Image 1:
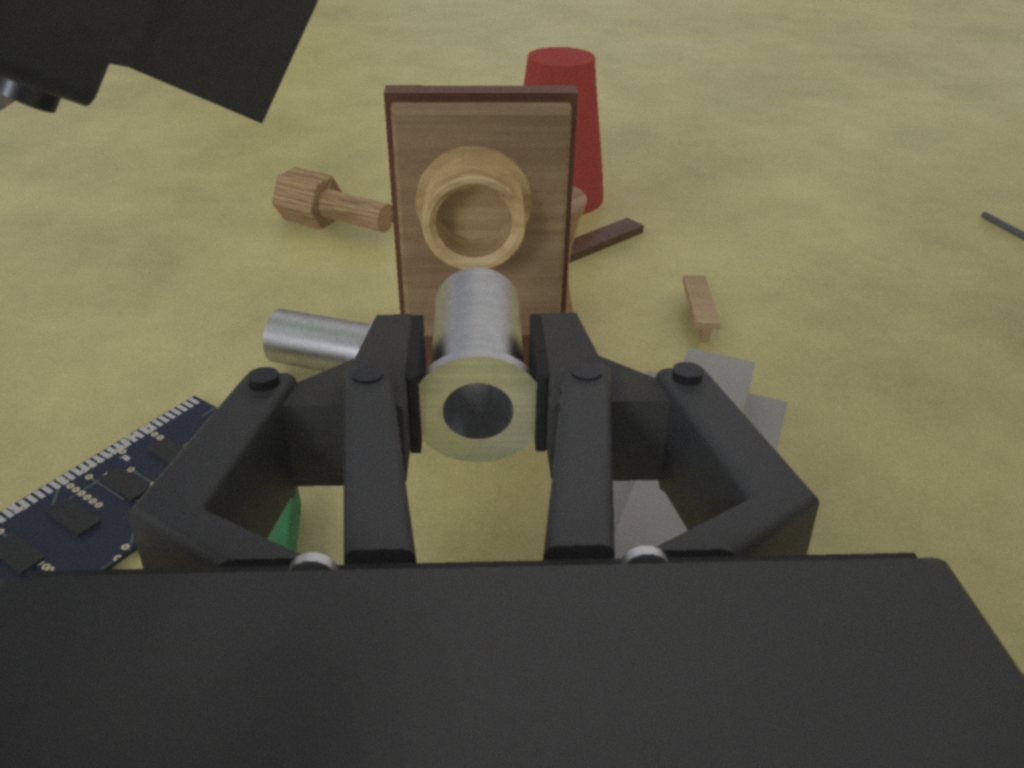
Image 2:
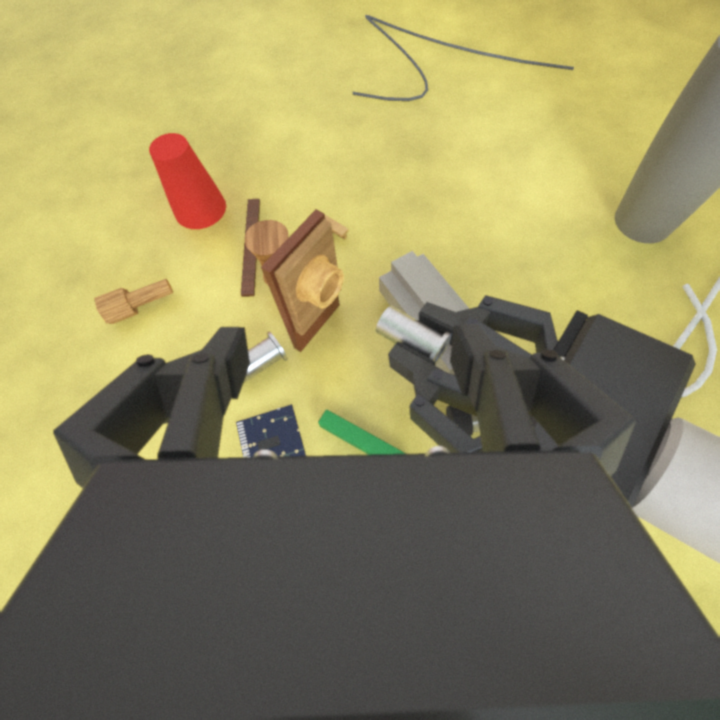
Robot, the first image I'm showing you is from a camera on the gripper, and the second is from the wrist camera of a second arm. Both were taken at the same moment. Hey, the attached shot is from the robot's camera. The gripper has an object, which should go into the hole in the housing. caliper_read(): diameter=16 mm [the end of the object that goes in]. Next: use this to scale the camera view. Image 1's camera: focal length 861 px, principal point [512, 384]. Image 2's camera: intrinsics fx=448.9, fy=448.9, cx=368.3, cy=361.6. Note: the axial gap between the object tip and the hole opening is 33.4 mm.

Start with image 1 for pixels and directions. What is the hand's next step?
It's lined up and straight, so slide it straight in.

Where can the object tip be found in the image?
[477, 304]

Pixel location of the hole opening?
[474, 226]

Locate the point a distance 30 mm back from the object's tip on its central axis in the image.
[477, 399]

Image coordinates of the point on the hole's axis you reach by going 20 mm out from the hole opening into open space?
[474, 269]

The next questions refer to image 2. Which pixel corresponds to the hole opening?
[331, 289]

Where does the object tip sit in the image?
[384, 319]

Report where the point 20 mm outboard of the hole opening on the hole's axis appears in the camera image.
[362, 307]

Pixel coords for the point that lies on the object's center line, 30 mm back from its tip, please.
[435, 349]

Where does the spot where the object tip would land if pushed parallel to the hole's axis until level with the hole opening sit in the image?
[331, 288]

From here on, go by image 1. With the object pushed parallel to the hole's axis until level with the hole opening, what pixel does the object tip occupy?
[476, 226]
